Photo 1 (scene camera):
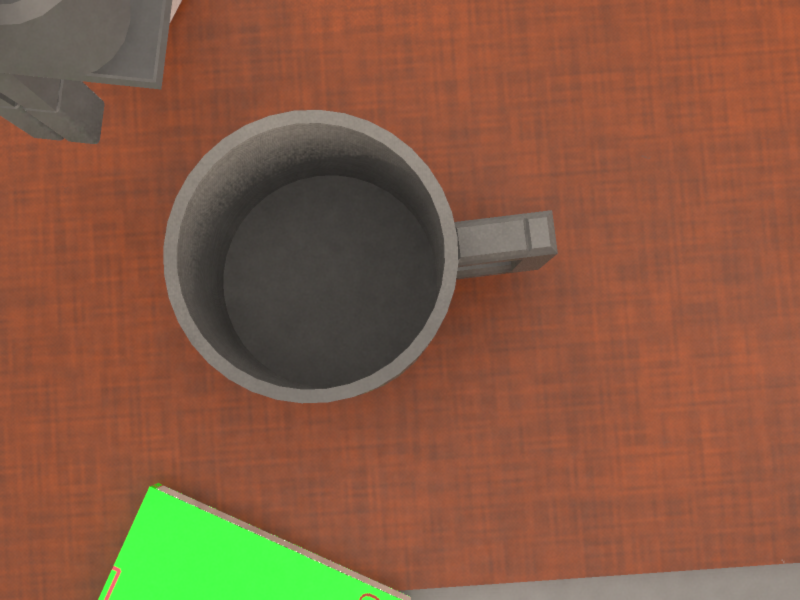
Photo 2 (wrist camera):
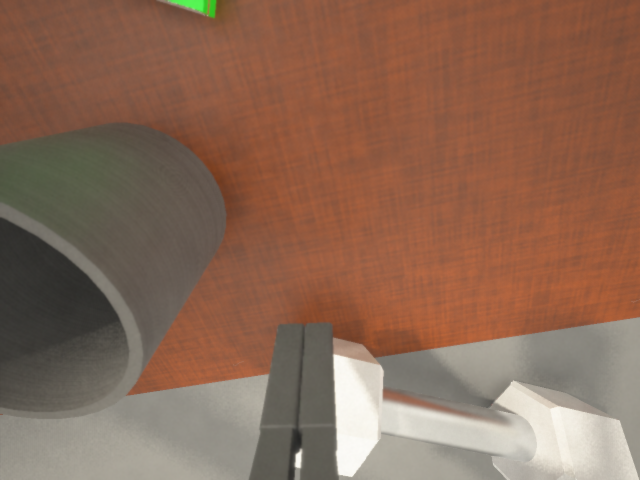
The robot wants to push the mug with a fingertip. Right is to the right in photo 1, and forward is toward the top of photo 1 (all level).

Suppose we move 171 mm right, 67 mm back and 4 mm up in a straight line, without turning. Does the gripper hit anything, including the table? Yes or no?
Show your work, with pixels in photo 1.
Path of the gripper's tip: (68, 119) to (670, 352)
Height above the table: 50 mm to 55 mm
After 36 mm, a finger hits the mug at (195, 168).
Answer: Yes
